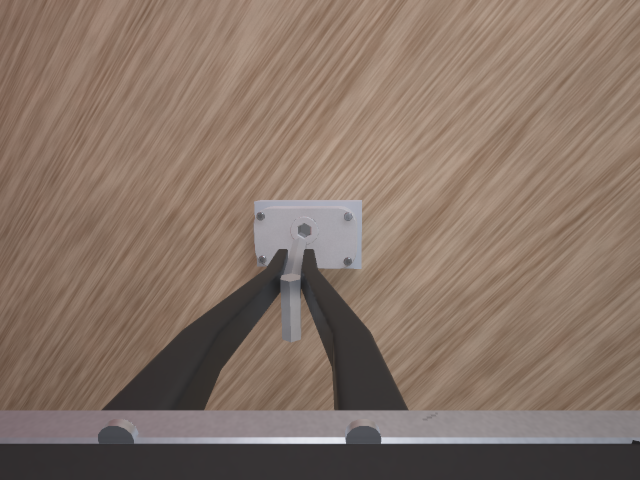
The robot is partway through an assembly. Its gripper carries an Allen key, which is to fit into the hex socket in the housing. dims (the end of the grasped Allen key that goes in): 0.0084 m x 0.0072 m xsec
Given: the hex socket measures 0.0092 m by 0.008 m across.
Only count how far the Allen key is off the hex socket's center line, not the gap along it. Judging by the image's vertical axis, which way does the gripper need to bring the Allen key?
Up
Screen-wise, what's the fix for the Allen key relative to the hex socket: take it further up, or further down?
Take it further up on the screen.
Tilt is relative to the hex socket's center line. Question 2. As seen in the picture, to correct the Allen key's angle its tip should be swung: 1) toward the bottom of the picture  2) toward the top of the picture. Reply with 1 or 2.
1
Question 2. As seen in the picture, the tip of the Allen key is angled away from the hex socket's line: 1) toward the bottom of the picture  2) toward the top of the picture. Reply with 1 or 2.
2
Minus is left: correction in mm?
-2.4 mm
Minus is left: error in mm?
2.4 mm
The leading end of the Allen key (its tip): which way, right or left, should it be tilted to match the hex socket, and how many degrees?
Right, 7°
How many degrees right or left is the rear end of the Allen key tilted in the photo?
7° right.
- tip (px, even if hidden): (299, 244)
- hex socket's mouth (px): (304, 230)
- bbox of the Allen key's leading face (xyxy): [294, 238, 305, 250]
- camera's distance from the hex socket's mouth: 21.2 cm
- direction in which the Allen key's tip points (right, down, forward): [0.00, -0.26, 0.96]
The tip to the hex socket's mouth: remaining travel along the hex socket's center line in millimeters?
Hard to tell from nearly end-on: about 9 to 31 mm. A look from the side would help.
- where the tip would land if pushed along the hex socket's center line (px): (307, 235)
